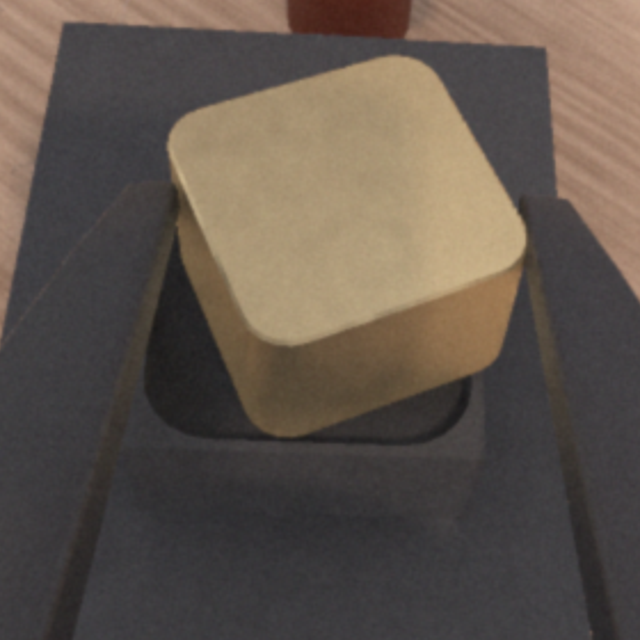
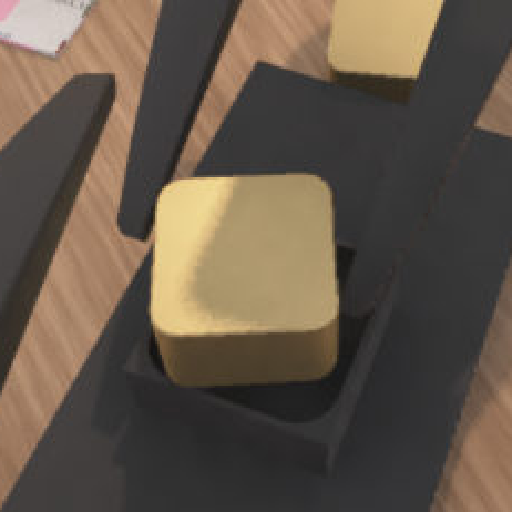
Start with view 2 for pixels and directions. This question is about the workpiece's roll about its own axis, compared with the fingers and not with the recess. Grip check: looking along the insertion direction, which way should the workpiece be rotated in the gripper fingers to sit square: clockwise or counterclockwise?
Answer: Clockwise
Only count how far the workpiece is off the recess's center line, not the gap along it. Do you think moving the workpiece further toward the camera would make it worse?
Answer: No
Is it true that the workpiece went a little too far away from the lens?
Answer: Yes
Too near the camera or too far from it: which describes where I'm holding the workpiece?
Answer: Too far from it.
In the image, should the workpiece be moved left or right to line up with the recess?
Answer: Right
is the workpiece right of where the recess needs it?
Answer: no
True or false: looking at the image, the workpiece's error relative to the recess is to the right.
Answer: False
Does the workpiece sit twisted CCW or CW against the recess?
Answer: It sits twisted 24° CCW.
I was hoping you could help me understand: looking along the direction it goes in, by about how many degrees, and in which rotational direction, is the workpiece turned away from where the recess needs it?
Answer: 24° counterclockwise
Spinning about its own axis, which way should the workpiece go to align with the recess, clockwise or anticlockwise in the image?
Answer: It should go clockwise.
